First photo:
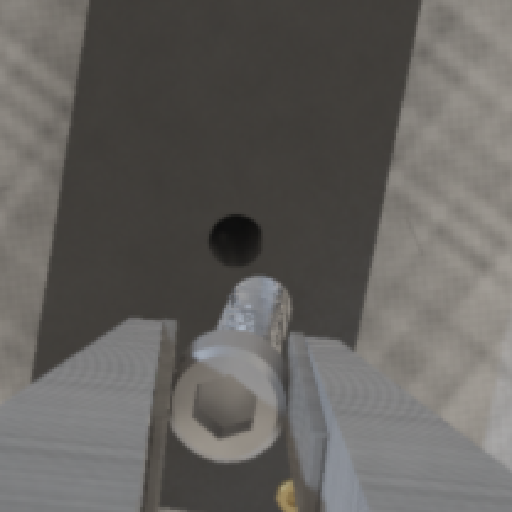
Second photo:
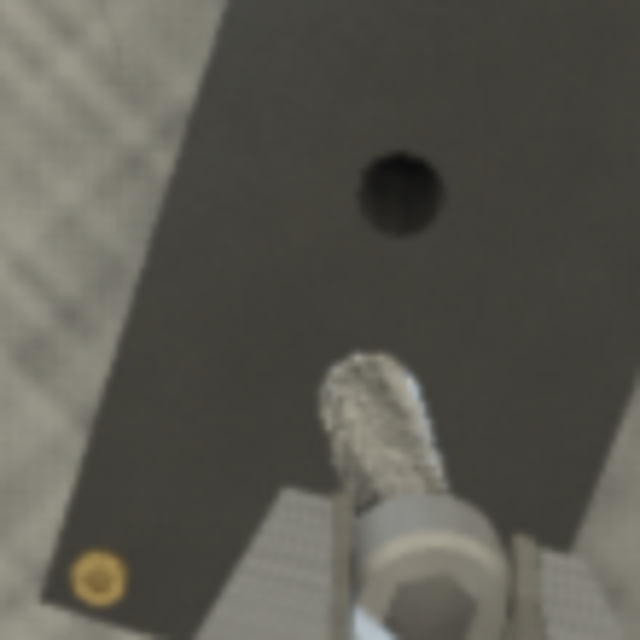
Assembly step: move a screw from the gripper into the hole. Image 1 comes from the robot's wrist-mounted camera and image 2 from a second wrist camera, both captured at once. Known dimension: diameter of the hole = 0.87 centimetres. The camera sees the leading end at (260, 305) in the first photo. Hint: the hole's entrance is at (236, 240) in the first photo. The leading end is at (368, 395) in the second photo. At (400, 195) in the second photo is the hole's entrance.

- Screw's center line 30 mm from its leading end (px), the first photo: (233, 381)
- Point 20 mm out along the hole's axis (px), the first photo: (244, 276)
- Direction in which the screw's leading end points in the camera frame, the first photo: [0.14, -0.15, 0.98]
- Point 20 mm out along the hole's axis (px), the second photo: (391, 259)
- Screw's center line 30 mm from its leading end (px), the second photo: (416, 563)
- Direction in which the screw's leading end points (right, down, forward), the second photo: [-0.13, -0.40, 0.91]
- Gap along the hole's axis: 45.4 mm
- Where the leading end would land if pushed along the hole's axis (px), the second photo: (393, 227)
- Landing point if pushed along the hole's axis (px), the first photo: (237, 219)

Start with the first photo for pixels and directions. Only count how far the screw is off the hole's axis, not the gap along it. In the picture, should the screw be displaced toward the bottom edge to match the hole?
Yes
